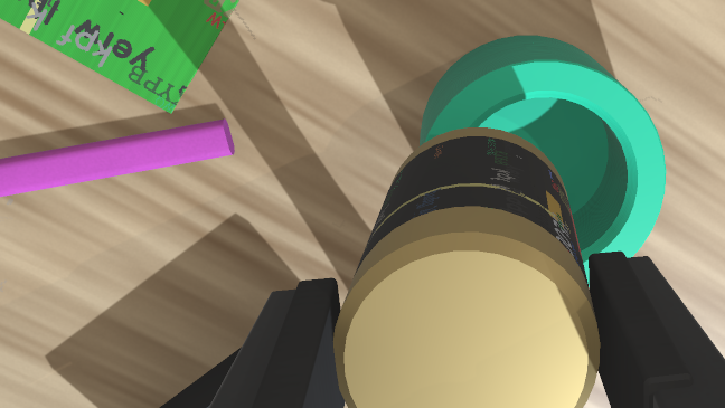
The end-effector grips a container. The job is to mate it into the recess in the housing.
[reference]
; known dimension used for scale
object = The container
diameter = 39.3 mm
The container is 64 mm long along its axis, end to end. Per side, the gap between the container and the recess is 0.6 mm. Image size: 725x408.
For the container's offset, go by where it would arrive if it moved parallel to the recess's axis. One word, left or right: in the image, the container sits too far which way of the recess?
left

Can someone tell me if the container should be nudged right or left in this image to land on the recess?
It should be nudged right.

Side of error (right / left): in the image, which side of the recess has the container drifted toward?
Left

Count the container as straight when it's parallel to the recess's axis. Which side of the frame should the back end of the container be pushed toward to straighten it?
Right

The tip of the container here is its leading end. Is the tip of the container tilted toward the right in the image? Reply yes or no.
yes

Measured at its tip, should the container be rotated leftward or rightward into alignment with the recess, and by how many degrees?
Leftward, 4°
